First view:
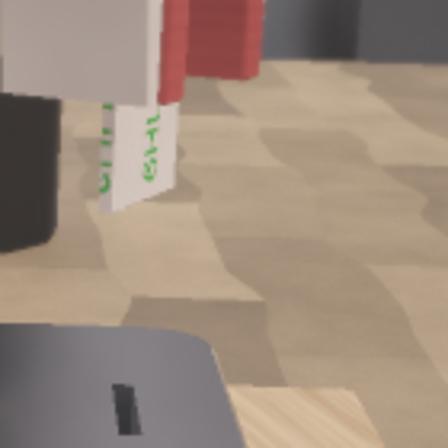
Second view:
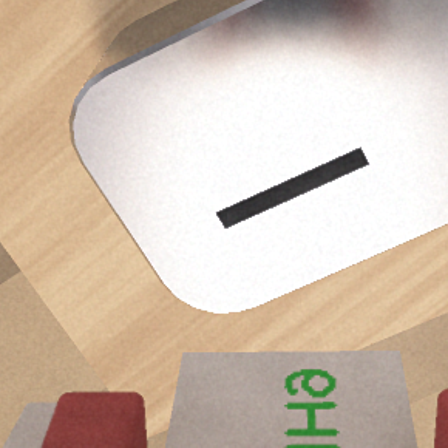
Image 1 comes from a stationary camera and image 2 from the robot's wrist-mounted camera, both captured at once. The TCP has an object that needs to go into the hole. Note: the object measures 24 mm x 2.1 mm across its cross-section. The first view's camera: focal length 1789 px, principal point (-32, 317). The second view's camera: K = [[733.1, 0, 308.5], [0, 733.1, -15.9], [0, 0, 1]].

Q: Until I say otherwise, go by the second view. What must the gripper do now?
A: Roll the object 27 degrees counterclockwise, as seen from its tail end. Then slide it straight in.
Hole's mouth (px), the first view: (126, 408)
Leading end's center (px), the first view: (137, 199)
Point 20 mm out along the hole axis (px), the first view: (132, 287)
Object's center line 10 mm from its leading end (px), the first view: (140, 135)
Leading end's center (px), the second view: (291, 357)
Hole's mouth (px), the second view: (291, 188)
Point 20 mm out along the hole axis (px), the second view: (291, 274)
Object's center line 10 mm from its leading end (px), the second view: (291, 436)
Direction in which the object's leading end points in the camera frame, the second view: [-0.02, -0.29, 0.96]
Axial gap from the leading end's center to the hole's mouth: 33.9 mm
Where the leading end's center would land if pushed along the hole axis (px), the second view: (291, 188)
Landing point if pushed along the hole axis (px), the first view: (126, 408)
